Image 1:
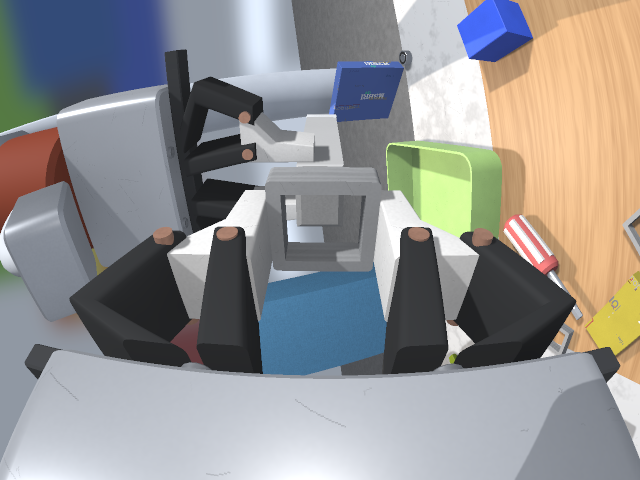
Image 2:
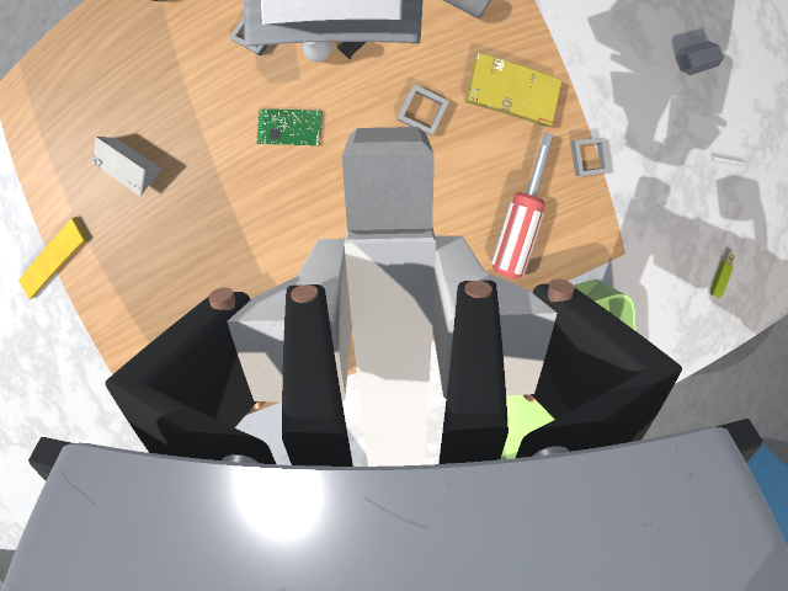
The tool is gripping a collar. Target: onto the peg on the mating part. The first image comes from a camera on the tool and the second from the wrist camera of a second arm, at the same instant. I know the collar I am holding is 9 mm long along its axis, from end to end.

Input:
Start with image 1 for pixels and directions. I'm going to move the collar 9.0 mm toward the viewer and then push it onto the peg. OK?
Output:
Not yet. That move goes the wrong way. Tilt the collar's tail end 3 deg toward the viewer, pivoting on its leading end. Move the collar 9.0 mm away from the viewer. Then slide it straight on.
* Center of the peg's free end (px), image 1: (319, 208)
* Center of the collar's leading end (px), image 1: (323, 212)
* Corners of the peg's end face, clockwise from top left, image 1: (300, 191), (338, 191), (337, 224), (301, 224)
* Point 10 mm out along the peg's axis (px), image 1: (319, 222)
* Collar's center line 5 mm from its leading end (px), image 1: (323, 221)
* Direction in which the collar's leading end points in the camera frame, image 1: [0.02, -0.59, 0.81]
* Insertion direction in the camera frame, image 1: [0.01, -0.54, 0.84]
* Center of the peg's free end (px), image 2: (387, 134)
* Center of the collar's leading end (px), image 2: (339, 40)
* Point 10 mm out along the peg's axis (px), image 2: (386, 86)
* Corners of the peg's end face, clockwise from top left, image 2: (357, 128), (417, 126), (422, 141), (352, 143)
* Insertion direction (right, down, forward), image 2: [0.02, 0.82, 0.58]
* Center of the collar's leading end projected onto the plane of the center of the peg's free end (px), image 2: (344, 134)
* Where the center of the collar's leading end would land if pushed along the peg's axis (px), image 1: (323, 185)

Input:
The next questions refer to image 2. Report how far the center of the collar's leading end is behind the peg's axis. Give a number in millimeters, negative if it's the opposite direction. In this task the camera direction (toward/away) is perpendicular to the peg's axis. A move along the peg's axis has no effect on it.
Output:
1.8

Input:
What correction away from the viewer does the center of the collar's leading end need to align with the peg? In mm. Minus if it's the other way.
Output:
-1.8
